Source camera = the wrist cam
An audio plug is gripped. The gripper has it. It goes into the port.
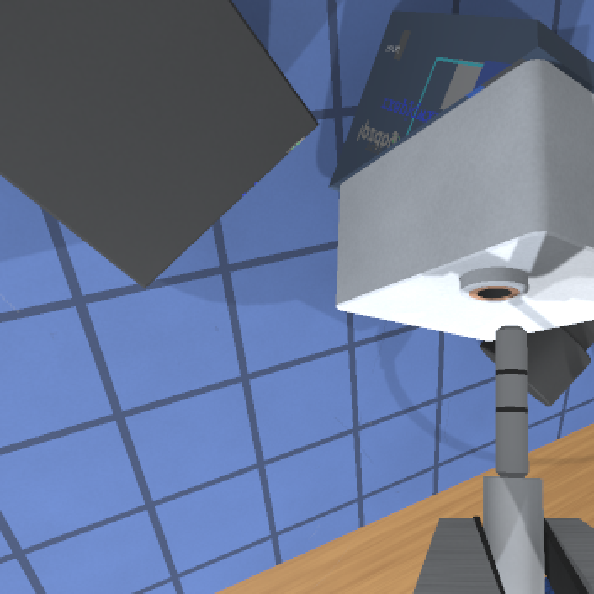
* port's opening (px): (494, 293)
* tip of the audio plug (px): (510, 328)
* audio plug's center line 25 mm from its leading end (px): (512, 451)
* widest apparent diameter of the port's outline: 35 px
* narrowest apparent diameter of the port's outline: 10 px
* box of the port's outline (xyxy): [476, 288, 511, 298]
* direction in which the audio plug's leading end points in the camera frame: [0.03, -0.98, 0.19]
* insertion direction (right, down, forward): [0.02, -0.98, 0.19]
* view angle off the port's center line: 73°
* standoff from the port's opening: 7.0 mm
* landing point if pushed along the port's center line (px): (510, 295)
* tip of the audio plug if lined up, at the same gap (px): (494, 326)

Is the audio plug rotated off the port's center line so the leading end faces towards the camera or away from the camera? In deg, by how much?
0°

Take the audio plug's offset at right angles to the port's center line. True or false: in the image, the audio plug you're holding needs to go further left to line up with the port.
True

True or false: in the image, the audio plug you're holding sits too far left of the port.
False

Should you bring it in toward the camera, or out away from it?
In toward the camera

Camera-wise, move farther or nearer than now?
Nearer
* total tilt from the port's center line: 1°
